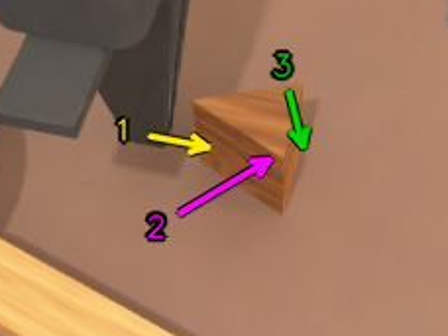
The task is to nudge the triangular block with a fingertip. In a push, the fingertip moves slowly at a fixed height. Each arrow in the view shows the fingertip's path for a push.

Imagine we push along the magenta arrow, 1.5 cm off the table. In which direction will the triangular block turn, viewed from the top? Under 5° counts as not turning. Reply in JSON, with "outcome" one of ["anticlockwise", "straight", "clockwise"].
{"outcome": "anticlockwise"}
